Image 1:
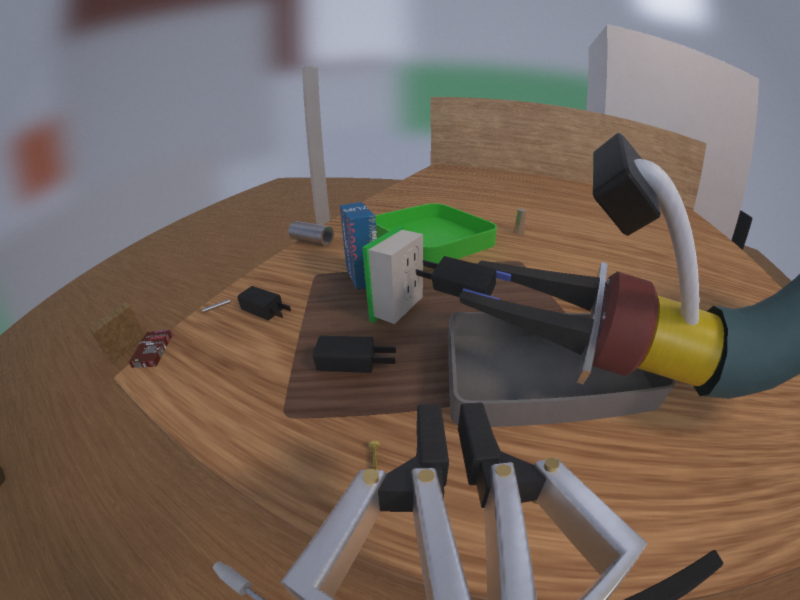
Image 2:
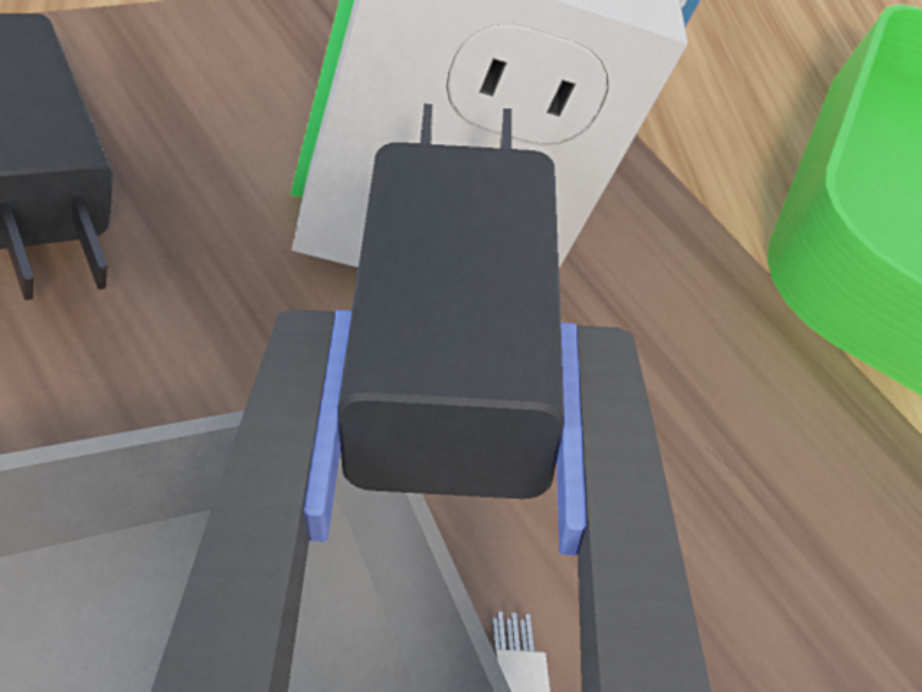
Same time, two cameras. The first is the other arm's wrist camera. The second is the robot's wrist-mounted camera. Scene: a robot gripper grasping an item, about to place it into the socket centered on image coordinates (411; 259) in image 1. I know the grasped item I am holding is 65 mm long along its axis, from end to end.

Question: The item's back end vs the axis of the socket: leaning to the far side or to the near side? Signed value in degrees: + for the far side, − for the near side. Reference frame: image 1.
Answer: 0
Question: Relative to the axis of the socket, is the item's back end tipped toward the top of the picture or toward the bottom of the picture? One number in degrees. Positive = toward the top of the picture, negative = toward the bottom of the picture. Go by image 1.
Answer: 0
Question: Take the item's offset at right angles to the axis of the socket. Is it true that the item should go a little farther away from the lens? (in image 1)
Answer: Yes
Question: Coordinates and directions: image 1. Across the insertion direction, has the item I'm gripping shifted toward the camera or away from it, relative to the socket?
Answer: It has shifted toward the camera.
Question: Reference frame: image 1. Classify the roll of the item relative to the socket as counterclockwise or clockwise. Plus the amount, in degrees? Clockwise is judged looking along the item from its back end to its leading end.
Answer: 16° counterclockwise
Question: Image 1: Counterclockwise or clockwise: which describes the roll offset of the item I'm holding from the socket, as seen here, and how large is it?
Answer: Counterclockwise, 16°.
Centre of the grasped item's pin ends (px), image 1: (419, 267)
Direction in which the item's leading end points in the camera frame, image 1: [-0.85, -0.26, 0.45]
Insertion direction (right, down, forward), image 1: [-0.85, -0.26, 0.45]
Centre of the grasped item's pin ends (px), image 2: (467, 120)
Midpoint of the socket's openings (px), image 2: (527, 88)
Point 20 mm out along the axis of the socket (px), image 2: (527, 160)
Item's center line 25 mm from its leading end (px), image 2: (461, 224)
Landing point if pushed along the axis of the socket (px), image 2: (470, 69)
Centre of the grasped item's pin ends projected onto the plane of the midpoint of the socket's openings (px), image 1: (405, 263)
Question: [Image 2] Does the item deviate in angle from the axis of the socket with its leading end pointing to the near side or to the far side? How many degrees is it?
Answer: 0°
